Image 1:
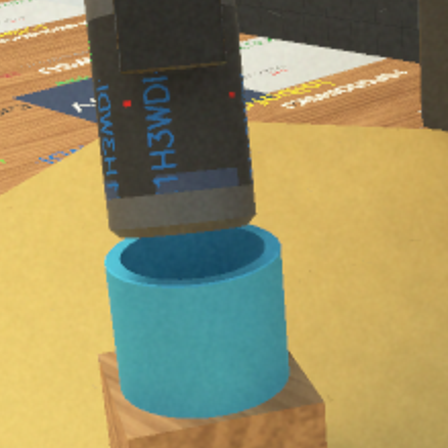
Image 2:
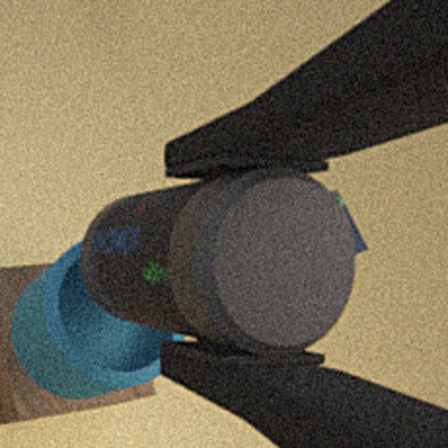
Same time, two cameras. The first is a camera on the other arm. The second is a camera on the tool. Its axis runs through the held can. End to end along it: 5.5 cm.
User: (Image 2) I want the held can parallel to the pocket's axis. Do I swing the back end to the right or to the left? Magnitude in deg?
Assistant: 0.4 degrees left
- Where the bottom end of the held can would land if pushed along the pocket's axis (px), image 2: (122, 268)
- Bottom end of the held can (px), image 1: (183, 231)
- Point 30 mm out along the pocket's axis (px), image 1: (179, 116)
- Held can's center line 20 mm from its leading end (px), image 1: (173, 134)

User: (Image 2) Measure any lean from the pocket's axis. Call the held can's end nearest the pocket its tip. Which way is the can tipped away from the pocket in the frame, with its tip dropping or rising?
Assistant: rising

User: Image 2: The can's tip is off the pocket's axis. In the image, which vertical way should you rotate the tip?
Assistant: Down
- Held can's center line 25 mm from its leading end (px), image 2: (190, 259)

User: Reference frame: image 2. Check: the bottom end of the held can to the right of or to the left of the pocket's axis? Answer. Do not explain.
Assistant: Right
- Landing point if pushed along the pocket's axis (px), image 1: (187, 269)
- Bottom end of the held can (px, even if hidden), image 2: (136, 258)
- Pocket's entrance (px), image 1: (192, 251)

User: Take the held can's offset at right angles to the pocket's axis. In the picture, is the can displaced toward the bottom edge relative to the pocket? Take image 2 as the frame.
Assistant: No

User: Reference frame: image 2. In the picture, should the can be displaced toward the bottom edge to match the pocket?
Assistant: Yes
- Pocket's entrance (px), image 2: (119, 307)
